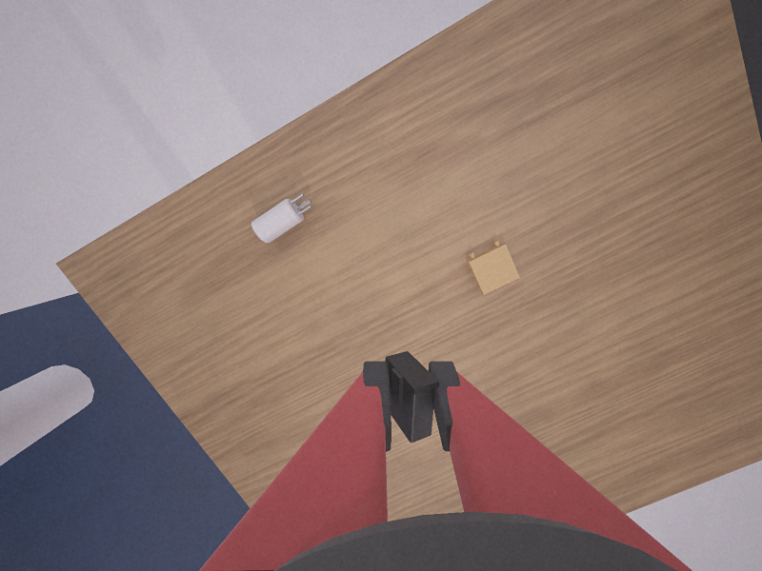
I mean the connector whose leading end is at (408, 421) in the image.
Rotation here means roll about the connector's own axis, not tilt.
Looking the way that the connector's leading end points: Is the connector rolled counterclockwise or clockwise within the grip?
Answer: Counterclockwise
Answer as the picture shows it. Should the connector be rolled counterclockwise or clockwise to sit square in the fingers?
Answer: Clockwise
